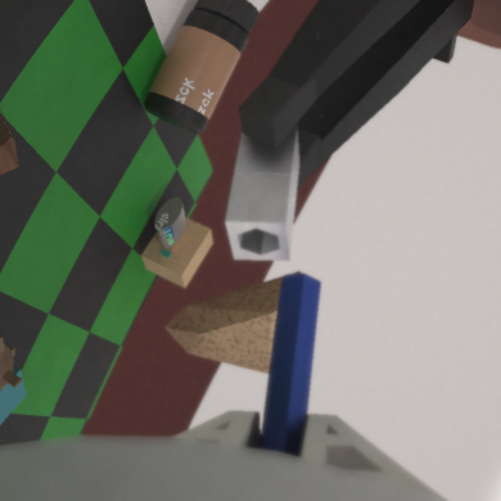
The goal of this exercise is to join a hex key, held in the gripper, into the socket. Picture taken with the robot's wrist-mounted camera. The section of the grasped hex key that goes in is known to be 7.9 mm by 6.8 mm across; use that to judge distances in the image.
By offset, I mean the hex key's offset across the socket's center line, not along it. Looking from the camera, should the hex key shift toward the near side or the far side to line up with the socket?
Near side
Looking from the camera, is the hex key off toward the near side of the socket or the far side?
Far side
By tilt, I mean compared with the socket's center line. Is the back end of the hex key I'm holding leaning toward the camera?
No.
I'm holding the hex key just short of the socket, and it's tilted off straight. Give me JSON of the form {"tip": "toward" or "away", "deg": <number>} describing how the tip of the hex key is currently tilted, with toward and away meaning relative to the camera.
{"tip": "toward", "deg": 5}
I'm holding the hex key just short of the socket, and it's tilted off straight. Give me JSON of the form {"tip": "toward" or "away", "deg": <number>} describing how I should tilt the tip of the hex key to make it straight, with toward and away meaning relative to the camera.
{"tip": "away", "deg": 5}
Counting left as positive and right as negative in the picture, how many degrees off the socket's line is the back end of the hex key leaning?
3°
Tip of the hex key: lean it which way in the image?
Left
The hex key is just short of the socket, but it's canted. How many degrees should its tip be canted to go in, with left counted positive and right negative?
+3°
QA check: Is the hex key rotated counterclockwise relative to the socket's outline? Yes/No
No
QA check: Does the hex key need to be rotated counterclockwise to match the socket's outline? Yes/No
Yes
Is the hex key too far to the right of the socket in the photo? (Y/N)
Y
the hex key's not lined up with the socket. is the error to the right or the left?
to the right
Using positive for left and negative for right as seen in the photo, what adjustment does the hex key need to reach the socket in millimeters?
+8.1 mm
